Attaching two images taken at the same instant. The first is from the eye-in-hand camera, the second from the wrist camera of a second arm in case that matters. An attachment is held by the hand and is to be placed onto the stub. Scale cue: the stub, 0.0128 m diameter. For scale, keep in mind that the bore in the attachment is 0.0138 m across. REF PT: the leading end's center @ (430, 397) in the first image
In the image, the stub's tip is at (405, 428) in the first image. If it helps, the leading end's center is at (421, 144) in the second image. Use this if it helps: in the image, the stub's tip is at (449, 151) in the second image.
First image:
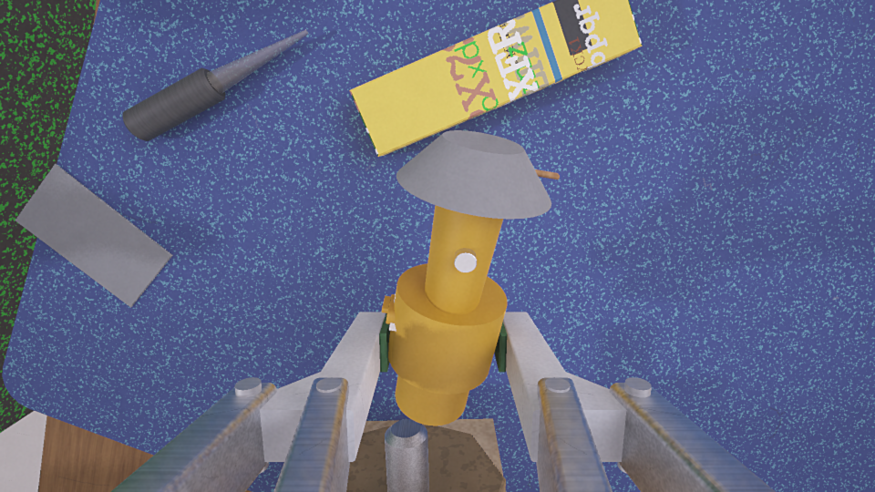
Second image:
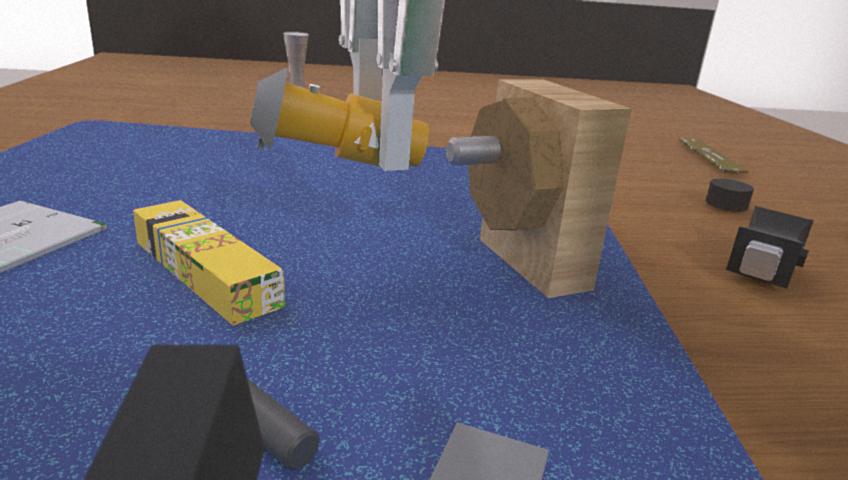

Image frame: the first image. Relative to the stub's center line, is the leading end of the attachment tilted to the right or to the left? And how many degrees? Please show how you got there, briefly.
Leading end at (430, 397)
50 mm back along its center line: (462, 243)
If it were straight, that would be at (425, 226)
The difference has a component of 32.8 px to the right
At about 3.96 px/mm, that's 32.8 / 3.96 = 8.3 mm
Its tail end leans asin(8.3 / 50) = 10° that way, so its leading end points to the left
=> Left, 10 deg
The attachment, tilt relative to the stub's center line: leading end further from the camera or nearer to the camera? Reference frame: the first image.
Further
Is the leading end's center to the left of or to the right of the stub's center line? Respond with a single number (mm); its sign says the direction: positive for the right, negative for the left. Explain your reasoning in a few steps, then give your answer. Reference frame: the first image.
Leading end at (430, 397), stub at (405, 428)
Gap along the axis ≈ 11.0 mm
Pushed straight on, it lands at (431, 431)
Its miss has a component of 25.7 px to the right
Scale that way ≈ 3.4 px/mm
Offset = 25.7 / 3.4 = 7.6 mm
=> 7.6
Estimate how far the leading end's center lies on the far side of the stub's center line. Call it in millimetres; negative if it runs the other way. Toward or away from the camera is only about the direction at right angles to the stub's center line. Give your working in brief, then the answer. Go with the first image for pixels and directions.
The first image: leading end at (430, 397), stub at (405, 428)
The second image: leading end at (421, 144), stub at (449, 151)
Let g be the gap along the axis, d the offset away from the first image's camera, and s the offset to the right in the first image
s ≈ 7.5 mm
In the first image it looks 7.6 mm out along the axis: 0.82 g + 0.58 d - 0.02 s = 7.6
In the second image it looks -3.9 mm across the axis (down is positive): 0.97 d - 0.23 s = -3.9
Solving: g = 11.0 mm, d = -2.2 mm
=> -2.2
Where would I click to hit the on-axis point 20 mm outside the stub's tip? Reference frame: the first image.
(403, 366)
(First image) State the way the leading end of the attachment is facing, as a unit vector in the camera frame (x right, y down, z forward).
[-0.16, 0.89, 0.43]
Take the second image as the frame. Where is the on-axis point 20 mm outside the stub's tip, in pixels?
(409, 154)
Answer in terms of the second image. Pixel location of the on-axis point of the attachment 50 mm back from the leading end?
(312, 117)
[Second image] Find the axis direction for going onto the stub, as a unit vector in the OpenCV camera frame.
[0.92, -0.10, 0.38]
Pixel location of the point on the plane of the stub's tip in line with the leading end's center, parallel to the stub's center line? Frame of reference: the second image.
(443, 143)
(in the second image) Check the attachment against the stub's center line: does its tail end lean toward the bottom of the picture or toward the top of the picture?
Up
